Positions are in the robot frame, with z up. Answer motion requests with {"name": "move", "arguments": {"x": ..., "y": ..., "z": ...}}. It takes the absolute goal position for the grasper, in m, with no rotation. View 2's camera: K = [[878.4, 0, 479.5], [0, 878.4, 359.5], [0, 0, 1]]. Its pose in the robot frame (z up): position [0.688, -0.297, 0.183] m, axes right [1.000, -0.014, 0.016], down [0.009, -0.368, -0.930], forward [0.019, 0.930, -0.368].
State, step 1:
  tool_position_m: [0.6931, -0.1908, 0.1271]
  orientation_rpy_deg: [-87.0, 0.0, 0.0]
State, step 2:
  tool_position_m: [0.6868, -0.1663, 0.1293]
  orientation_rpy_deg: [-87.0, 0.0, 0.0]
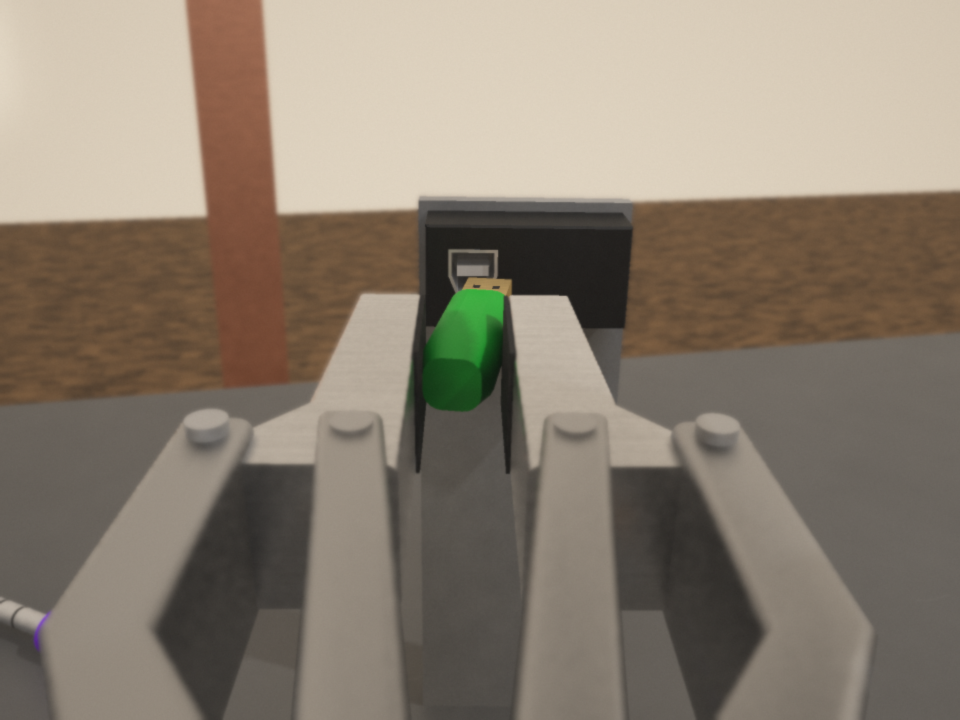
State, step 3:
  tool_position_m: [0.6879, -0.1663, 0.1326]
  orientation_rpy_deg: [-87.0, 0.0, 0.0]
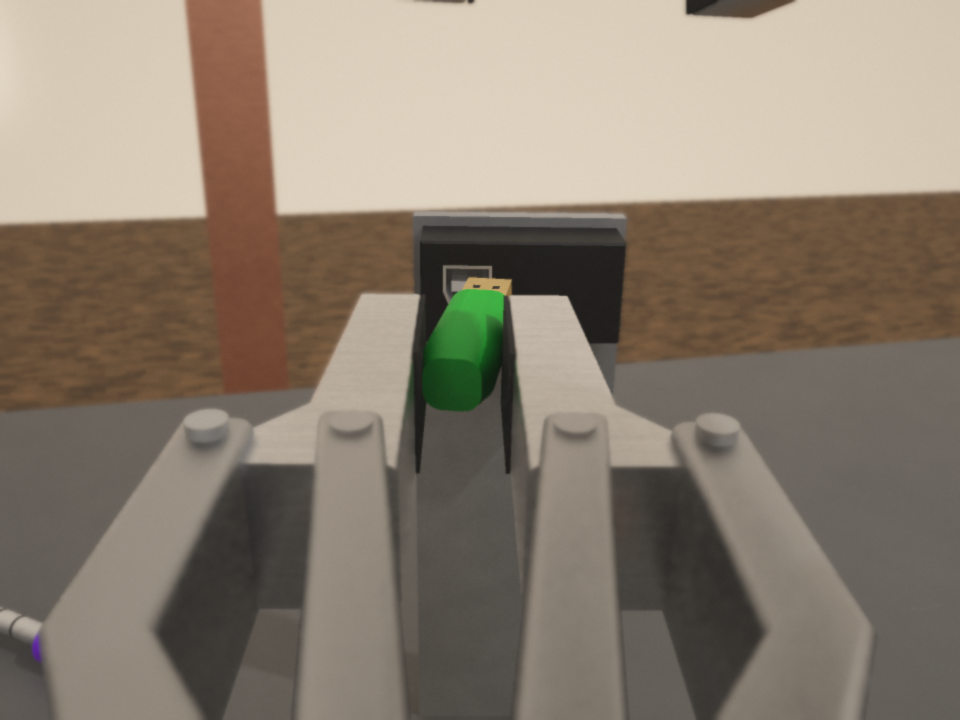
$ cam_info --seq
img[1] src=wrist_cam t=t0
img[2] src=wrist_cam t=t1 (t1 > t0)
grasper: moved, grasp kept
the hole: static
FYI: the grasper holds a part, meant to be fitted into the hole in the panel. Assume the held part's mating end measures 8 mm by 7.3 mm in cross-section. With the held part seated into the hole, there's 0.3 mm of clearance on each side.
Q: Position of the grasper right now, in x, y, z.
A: [0.6879, -0.1663, 0.1326]
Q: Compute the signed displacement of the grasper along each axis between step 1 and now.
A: [-0.0052, 0.0245, 0.0055]
